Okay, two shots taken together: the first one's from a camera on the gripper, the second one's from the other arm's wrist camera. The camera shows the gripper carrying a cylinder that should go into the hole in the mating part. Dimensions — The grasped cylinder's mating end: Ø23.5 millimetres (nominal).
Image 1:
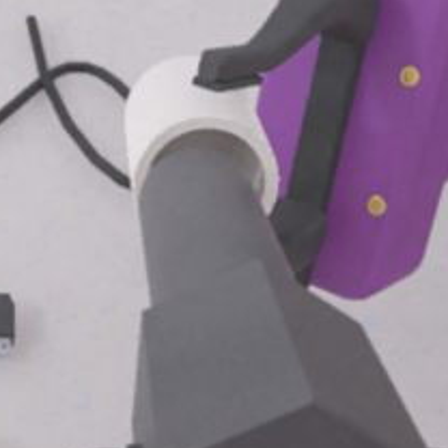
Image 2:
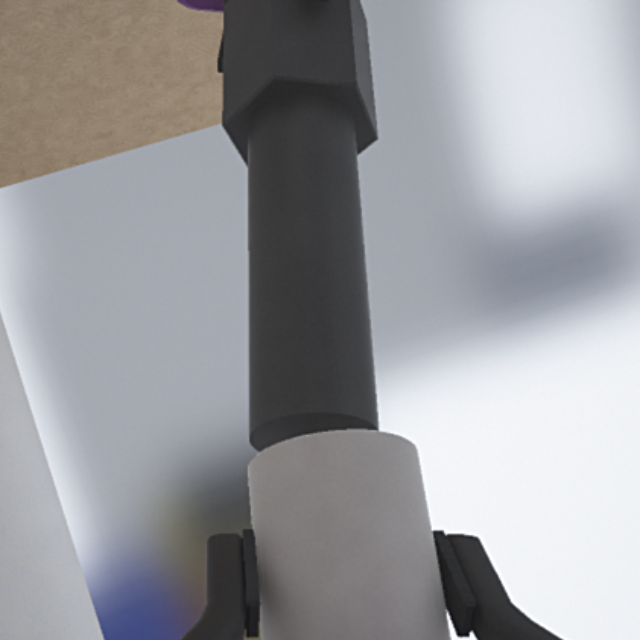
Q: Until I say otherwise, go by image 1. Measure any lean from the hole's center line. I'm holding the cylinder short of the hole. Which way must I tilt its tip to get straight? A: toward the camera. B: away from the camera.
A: A
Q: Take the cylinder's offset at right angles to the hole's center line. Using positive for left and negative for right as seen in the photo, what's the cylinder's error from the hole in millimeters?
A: +3 mm
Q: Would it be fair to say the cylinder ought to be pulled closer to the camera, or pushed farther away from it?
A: pulled
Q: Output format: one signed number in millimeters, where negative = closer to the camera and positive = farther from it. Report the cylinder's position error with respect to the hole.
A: 1
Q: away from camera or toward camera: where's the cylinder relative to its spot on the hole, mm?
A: away from camera, 1 mm
